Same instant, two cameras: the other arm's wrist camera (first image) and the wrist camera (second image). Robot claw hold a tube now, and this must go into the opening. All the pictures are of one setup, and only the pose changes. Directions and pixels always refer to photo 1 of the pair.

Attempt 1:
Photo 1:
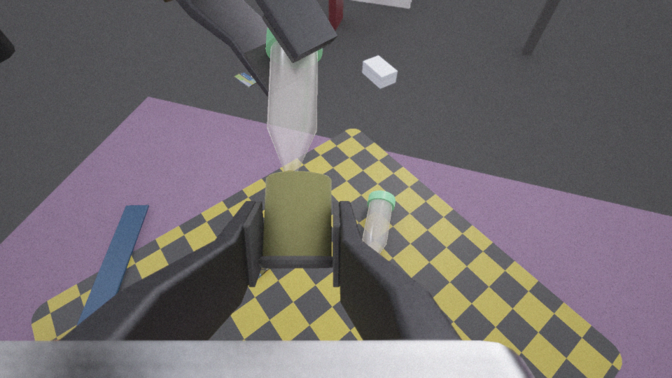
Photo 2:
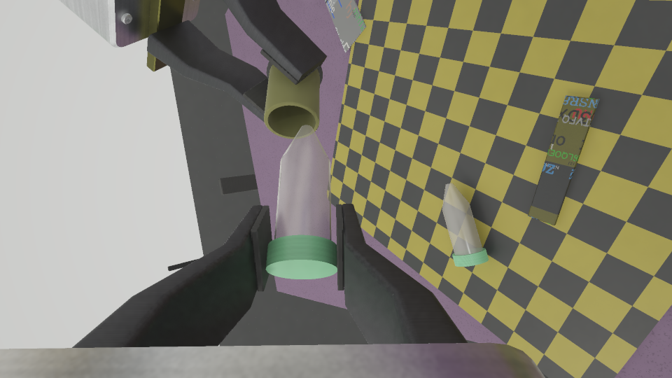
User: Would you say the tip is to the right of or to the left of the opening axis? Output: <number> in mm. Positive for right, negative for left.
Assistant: -3.4
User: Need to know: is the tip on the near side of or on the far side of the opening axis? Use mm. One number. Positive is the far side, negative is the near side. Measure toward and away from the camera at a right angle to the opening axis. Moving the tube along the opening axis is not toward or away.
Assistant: 6.4

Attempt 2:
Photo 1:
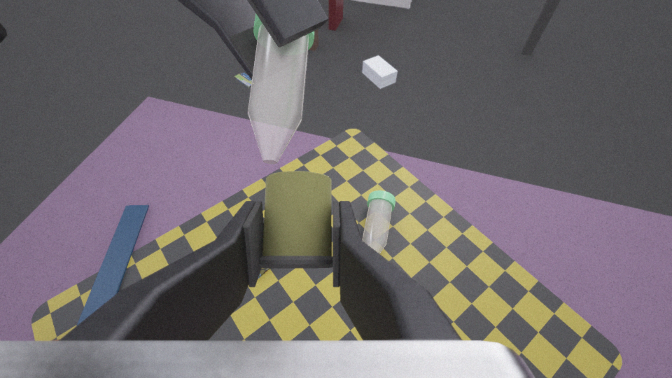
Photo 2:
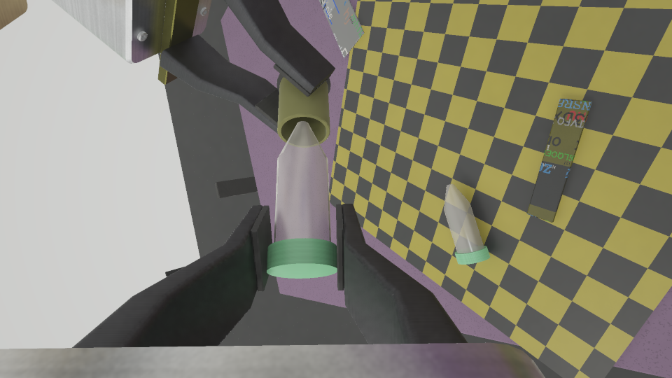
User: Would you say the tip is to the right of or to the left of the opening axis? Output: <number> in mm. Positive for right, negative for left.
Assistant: -11.5
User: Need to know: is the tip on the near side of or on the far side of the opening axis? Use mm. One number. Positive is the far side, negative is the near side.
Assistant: -3.8

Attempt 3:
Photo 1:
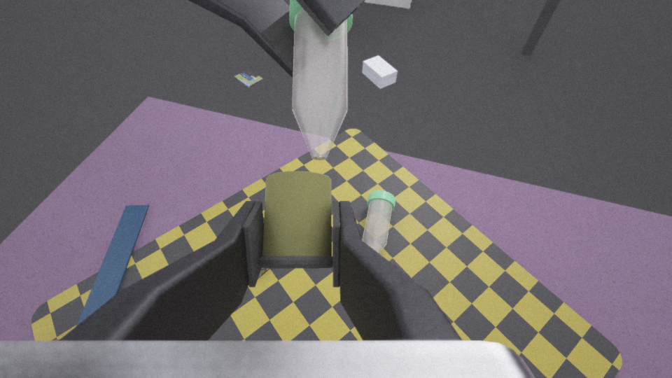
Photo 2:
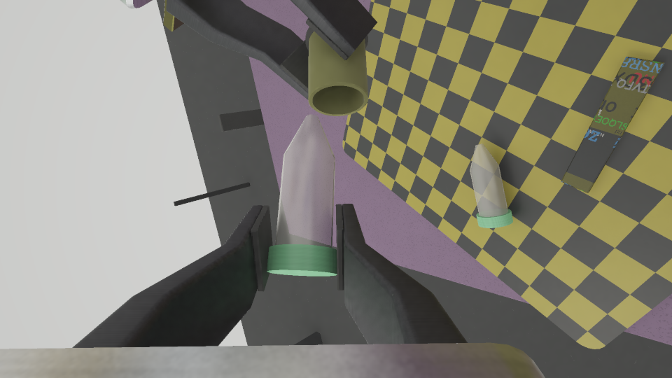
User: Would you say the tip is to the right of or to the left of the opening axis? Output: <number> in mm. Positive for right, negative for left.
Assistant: 7.7
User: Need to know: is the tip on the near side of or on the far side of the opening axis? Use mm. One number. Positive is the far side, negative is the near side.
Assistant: -9.1

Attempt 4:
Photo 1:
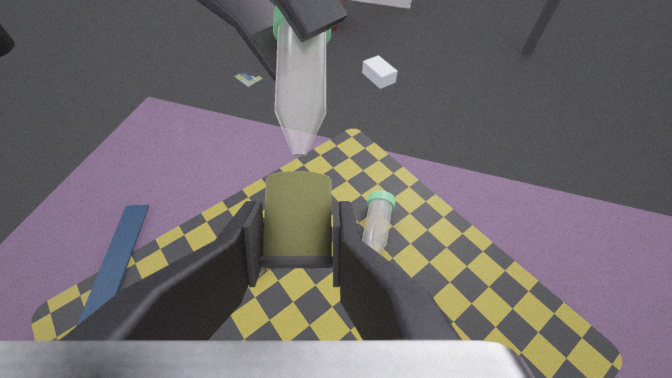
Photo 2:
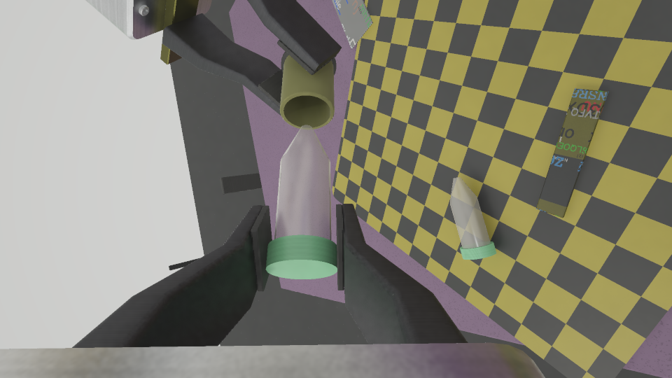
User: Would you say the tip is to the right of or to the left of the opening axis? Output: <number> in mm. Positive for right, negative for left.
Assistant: 0.0
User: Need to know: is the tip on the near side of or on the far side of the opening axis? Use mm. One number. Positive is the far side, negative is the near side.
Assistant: 0.0

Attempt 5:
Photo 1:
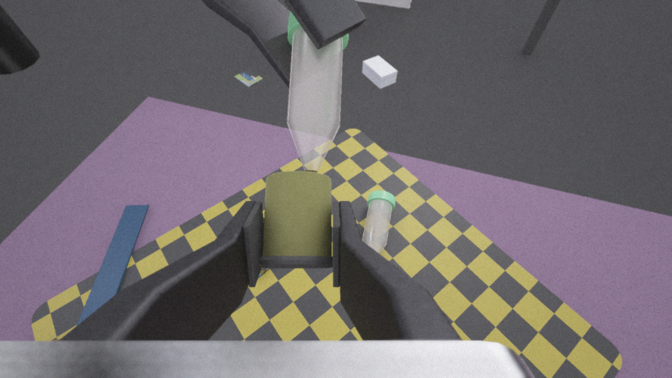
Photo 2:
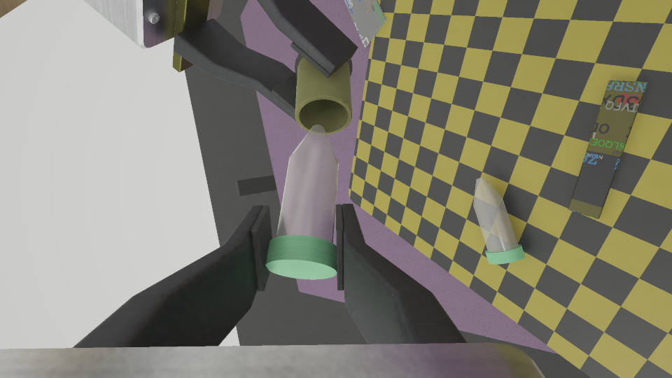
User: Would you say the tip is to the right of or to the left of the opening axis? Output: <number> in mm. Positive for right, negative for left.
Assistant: 4.8
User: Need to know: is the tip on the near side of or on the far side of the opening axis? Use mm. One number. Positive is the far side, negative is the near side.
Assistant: -1.1
